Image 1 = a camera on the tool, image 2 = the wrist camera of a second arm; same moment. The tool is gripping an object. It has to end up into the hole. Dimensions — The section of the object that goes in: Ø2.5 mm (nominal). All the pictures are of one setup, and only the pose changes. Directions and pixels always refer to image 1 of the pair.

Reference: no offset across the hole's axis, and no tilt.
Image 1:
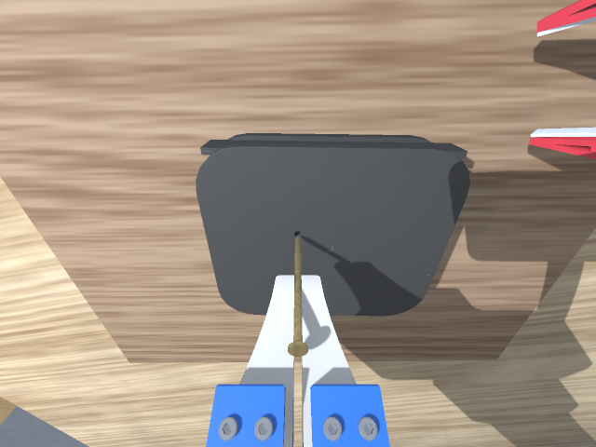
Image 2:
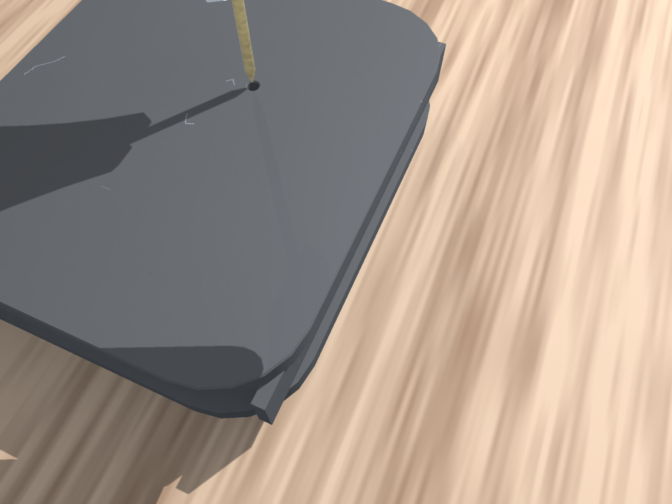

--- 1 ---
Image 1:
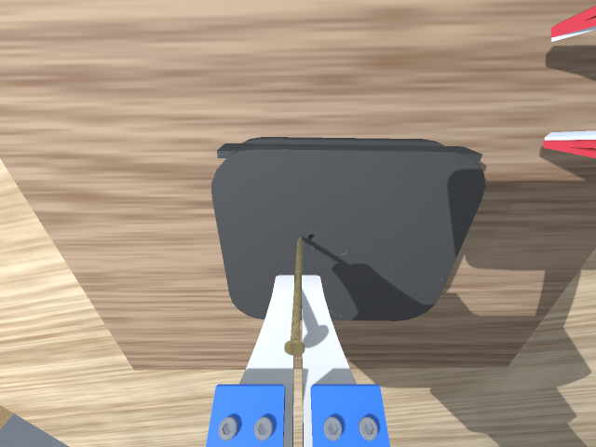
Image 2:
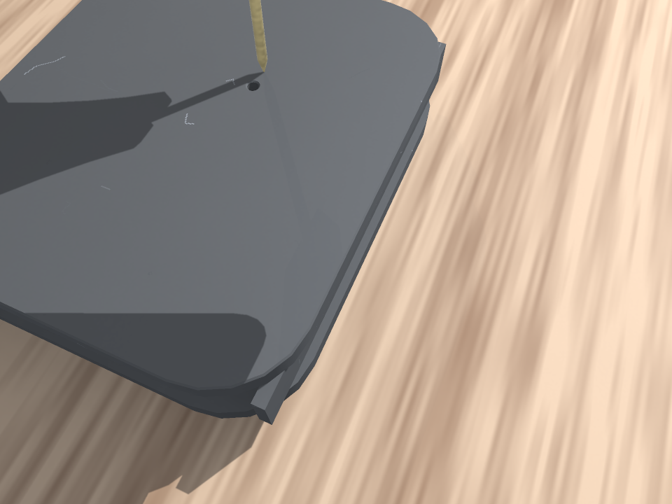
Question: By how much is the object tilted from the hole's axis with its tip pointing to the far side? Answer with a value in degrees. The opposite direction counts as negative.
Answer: 0
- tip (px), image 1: (300, 236)
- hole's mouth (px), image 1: (311, 237)
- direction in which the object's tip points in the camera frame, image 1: [0.04, -0.51, 0.86]

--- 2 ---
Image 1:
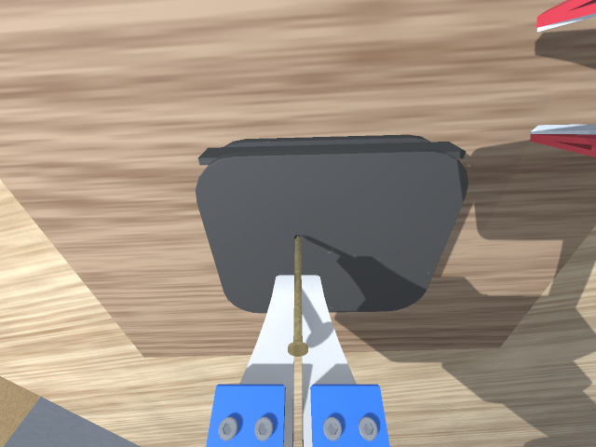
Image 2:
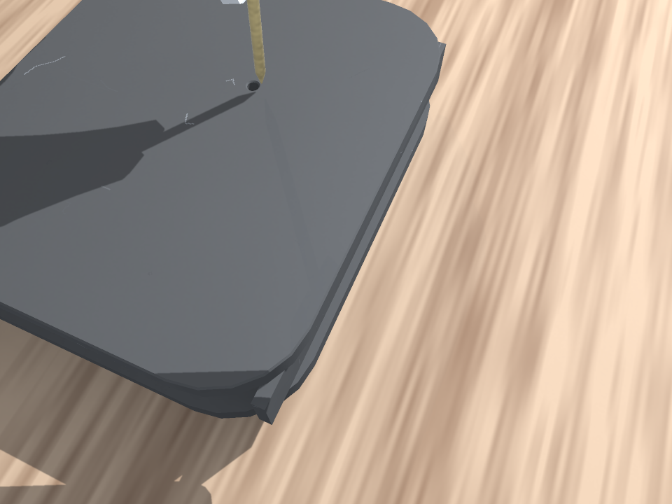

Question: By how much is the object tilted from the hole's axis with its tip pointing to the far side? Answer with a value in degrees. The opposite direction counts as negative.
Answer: 3
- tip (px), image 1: (298, 235)
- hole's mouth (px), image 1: (298, 237)
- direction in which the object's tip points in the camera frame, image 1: [0.00, -0.53, 0.85]
